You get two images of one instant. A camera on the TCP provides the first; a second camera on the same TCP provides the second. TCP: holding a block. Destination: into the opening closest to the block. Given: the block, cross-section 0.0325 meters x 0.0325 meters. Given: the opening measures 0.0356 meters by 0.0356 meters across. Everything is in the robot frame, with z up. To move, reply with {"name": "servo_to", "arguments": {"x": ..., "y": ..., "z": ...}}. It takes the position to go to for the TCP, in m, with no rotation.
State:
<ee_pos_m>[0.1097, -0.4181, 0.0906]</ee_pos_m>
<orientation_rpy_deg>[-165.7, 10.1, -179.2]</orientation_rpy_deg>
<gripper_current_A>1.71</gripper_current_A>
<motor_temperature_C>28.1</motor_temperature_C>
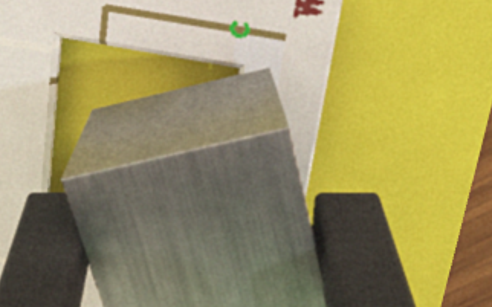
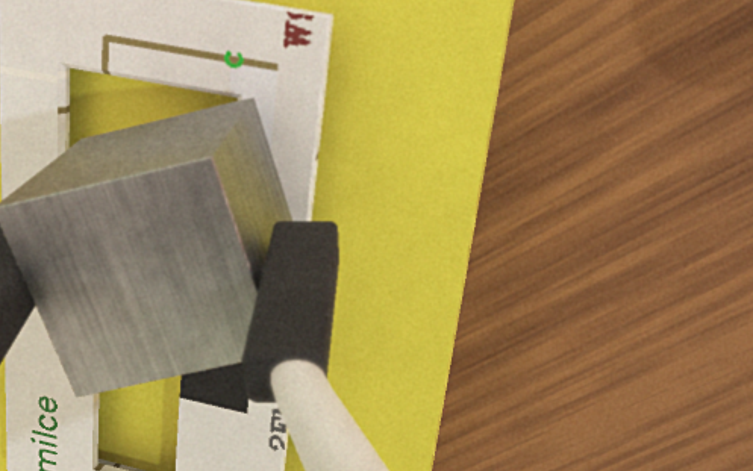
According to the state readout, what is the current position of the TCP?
[0.1097, -0.4181, 0.0906]
